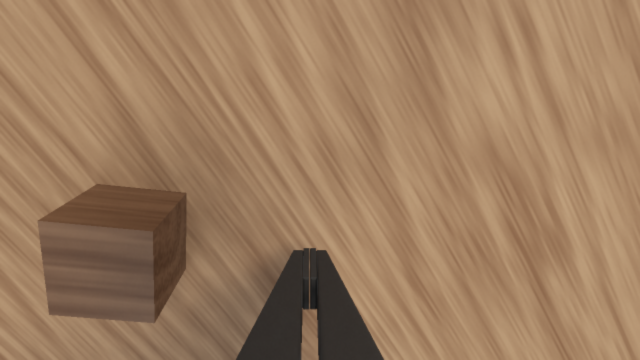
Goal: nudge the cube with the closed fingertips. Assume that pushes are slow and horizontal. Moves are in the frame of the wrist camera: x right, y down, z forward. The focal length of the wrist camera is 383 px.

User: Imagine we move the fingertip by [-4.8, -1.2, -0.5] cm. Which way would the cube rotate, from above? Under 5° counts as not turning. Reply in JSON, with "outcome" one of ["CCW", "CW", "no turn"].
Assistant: {"outcome": "CCW"}

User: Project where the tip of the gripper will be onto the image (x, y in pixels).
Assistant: [154, 227]

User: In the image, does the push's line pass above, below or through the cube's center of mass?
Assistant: Above it

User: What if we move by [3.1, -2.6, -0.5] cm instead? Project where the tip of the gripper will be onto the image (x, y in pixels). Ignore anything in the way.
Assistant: [410, 181]
